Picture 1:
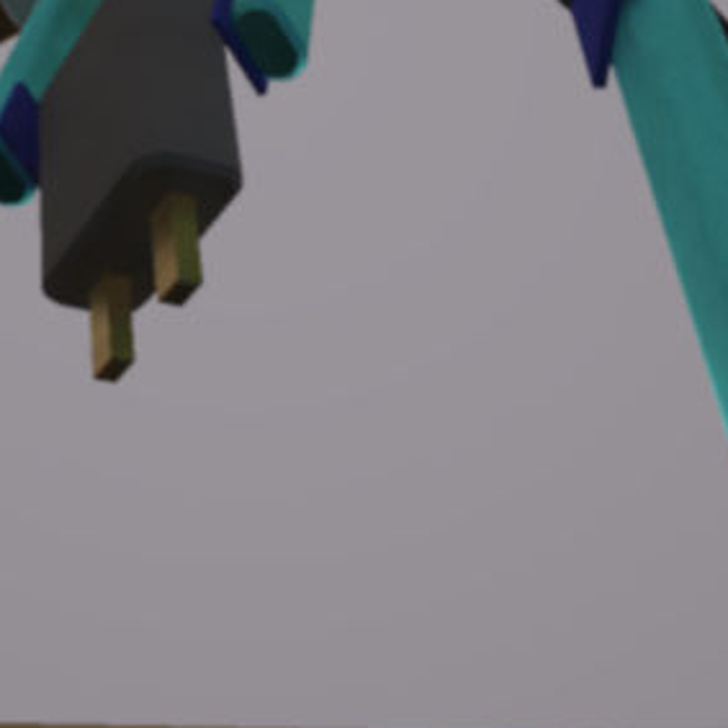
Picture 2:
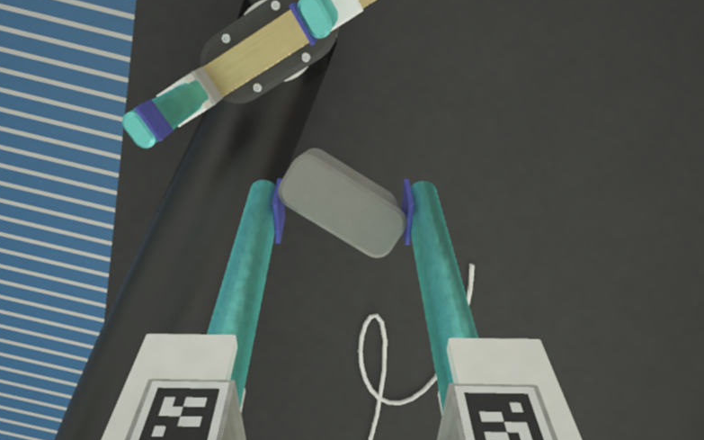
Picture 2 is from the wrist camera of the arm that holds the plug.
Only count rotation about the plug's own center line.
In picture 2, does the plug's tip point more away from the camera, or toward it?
away
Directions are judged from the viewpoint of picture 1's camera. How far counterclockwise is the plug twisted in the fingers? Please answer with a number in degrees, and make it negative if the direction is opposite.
31
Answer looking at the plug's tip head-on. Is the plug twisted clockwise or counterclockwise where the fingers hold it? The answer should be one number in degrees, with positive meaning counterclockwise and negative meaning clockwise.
31
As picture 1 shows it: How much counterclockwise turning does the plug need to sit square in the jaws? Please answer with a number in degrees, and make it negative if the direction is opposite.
-31
